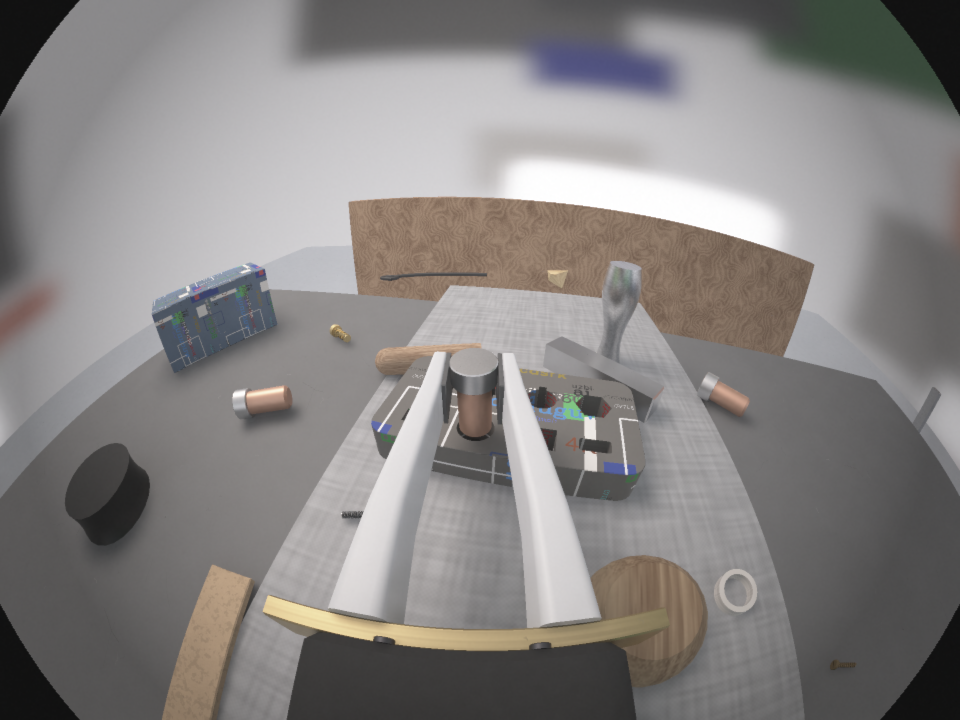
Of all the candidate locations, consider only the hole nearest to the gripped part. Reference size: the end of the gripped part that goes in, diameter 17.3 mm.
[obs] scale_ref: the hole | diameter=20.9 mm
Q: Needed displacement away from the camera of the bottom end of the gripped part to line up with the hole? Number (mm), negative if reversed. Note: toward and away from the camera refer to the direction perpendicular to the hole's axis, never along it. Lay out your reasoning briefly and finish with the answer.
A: Bottom at (475, 427), hole at (475, 427)
Gap along the axis ≈ 1.9 mm
Pushed straight in, it lands at (475, 430)
Its miss has a component of 2.4 px closer to the camera
Scale that way ≈ 1.25 px/mm
Offset = 2.4 / 1.25 = 1.9 mm
Answer: 1.9
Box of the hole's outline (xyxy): [456, 415, 494, 441]
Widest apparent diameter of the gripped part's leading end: 25 px
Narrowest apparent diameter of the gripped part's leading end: 18 px
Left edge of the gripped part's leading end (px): (463, 427)
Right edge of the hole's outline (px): (494, 427)
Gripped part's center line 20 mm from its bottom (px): (474, 400)
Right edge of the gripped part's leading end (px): (487, 427)
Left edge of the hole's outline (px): (456, 427)
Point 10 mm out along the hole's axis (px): (475, 413)
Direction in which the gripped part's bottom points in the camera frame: [0.01, 0.82, 0.58]
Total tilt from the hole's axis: 4°
